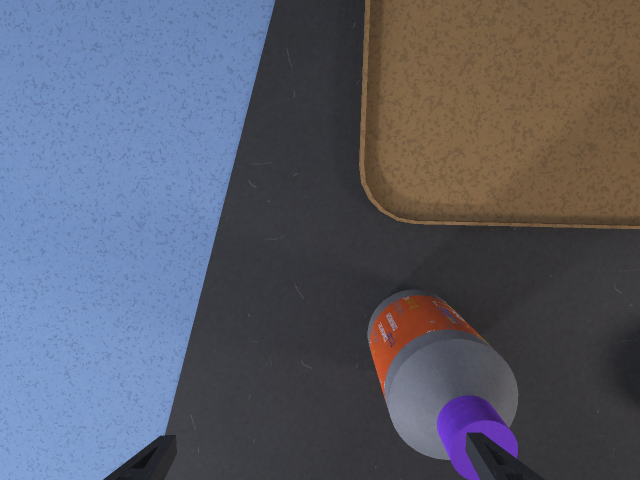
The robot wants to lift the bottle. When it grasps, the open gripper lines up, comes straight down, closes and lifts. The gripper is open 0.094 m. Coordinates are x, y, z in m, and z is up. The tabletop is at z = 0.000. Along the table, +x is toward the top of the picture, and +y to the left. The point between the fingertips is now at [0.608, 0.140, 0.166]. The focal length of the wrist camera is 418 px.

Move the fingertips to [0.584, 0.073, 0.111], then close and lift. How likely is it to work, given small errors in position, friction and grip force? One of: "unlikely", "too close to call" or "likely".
likely

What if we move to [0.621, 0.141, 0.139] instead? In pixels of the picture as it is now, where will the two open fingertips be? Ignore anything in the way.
[194, 368] and [440, 366]

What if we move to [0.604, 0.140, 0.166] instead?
[177, 455] and [465, 453]

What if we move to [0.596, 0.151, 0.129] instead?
[180, 414] and [407, 412]
